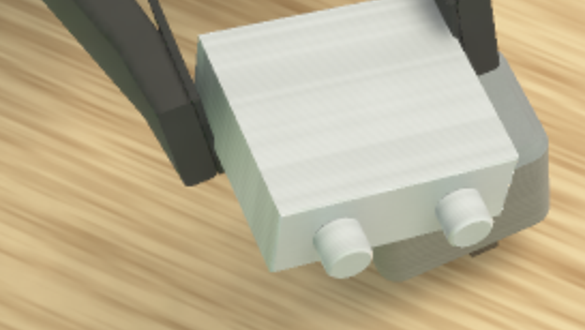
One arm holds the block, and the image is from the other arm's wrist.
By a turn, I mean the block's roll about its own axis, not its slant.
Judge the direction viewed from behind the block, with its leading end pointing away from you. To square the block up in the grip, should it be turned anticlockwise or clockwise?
clockwise
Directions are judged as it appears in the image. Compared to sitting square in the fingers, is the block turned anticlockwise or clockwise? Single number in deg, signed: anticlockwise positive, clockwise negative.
-16
